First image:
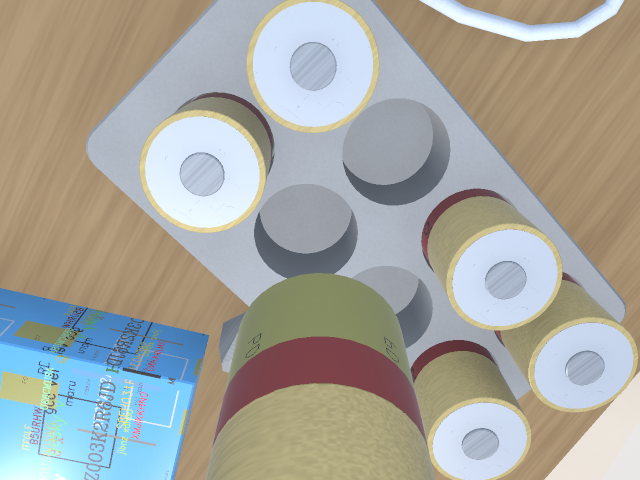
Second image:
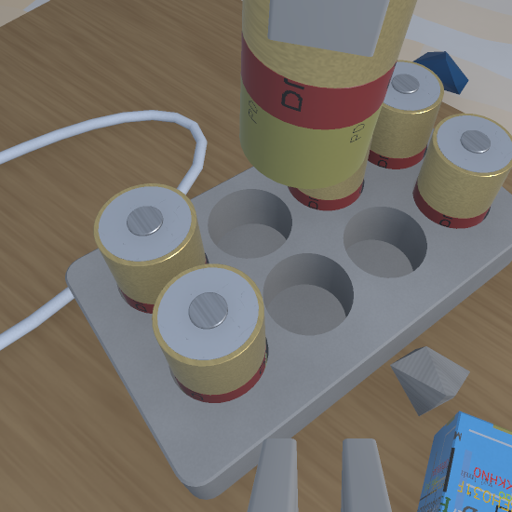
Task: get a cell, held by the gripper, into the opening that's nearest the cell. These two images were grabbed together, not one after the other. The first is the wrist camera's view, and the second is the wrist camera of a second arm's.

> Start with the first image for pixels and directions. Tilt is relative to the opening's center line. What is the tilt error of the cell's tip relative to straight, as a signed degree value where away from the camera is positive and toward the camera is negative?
-4°

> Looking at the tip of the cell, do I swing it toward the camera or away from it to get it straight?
Away

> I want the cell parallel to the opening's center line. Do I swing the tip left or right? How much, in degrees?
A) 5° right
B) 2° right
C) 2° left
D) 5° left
C

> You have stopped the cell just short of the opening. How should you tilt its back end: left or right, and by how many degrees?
Right, 2°

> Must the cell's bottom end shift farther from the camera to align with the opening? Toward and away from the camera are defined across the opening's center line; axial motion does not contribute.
Yes

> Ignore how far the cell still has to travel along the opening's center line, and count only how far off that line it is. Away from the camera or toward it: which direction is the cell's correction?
Away from the camera.

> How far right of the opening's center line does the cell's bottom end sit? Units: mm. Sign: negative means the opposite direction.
2.5

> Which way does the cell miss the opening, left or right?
right
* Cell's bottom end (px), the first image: (320, 345)
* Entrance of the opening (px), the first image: (306, 234)
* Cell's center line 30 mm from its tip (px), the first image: (320, 456)
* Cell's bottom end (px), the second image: (304, 137)
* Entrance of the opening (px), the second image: (308, 292)
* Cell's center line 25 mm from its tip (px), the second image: (317, 62)
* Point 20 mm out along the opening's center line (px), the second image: (311, 266)
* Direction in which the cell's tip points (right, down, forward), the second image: [-0.14, 0.55, 0.83]
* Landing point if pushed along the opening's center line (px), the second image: (295, 285)
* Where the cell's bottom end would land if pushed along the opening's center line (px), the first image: (313, 219)
